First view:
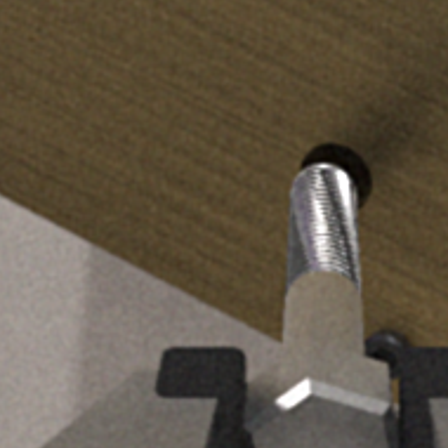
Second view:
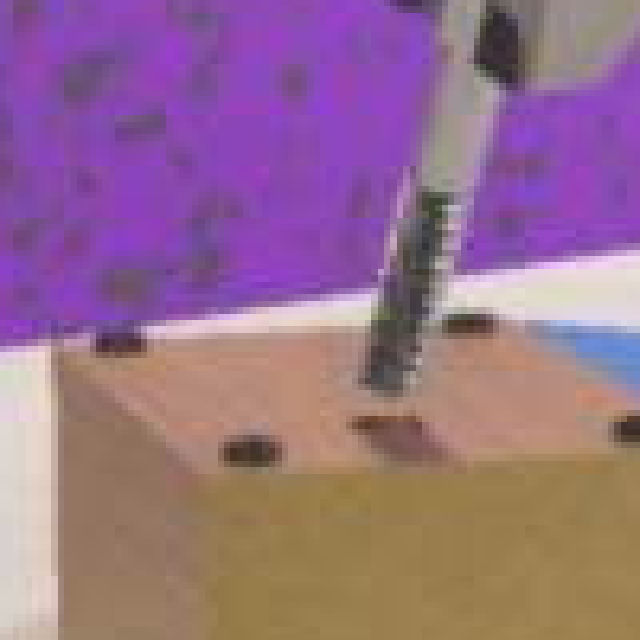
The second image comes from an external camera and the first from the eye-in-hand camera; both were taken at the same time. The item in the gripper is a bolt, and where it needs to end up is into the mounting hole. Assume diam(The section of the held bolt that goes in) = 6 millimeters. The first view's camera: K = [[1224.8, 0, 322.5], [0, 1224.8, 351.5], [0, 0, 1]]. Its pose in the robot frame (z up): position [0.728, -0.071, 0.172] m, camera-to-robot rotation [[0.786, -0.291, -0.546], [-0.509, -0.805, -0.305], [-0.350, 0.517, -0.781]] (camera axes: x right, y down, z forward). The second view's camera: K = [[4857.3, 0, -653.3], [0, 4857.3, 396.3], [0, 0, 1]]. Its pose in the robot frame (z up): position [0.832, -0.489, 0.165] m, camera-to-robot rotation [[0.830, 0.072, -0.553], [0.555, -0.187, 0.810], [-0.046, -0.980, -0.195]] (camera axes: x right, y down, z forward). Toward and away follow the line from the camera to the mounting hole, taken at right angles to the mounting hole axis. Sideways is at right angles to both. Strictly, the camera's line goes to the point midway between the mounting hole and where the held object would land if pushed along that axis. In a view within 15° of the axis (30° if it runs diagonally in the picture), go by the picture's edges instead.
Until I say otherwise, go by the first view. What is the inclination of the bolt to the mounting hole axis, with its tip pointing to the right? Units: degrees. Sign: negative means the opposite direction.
-15

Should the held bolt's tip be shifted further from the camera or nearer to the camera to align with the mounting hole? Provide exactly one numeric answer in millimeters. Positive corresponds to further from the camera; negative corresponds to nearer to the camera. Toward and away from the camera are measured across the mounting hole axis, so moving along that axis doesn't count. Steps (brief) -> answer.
The first view: tip at (323, 193), mounting hole at (335, 179)
The second view: tip at (387, 385), mounting hole at (386, 423)
Let g be the gap along the axis, d the offset away from the first view's camera, and s the offset to the right in the first view
s ≈ 0.0 mm
In the first view it looks 1.7 mm out along the axis: 0.53 g + 0.85 d = 1.7
In the second view it looks 3.3 mm out along the axis: 0.98 g - 0.21 s = 3.3
Solving: g = 3.4 mm, d = -0.1 mm
Final answer: 0.1

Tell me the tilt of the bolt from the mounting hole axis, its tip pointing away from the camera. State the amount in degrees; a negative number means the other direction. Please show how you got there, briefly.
Tip at (323, 193)
30 mm back along its center line: (323, 372)
If it were straight, that would be at (175, 369)
The difference has a component of 74.3 px nearer to the camera
At about 10.73 px/mm, that's 74.3 / 10.73 = 6.9 mm
Its rear end leans asin(6.9 / 30) = 13° that way, so its tip points further from the camera
Final answer: 13
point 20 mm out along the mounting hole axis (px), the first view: (249, 281)
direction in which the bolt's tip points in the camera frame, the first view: [0.00, -0.52, 0.85]
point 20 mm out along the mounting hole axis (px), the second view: (385, 198)
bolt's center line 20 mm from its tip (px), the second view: (441, 183)
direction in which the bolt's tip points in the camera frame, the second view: [-0.13, 0.86, 0.49]
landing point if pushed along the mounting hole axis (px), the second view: (387, 423)
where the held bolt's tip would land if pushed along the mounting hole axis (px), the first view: (336, 178)

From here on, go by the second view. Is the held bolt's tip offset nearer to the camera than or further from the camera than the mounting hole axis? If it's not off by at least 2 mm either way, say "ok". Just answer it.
ok

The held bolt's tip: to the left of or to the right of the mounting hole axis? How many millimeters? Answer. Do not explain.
0.1 mm right
